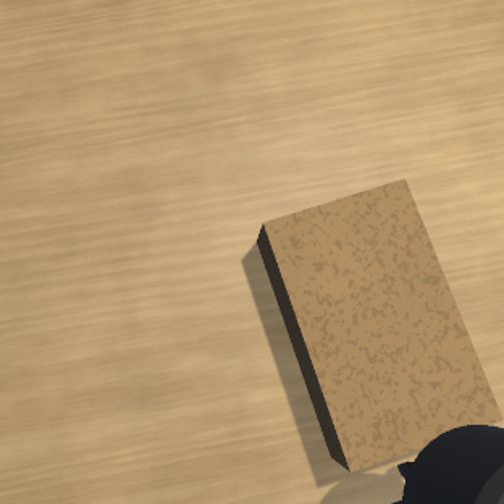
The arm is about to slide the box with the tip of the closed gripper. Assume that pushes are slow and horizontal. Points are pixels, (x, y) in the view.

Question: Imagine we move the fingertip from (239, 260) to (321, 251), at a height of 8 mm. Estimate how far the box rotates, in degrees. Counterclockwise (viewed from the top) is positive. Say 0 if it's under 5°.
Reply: -23

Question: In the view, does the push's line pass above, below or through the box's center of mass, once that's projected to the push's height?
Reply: Above it

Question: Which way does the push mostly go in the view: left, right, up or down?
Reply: right
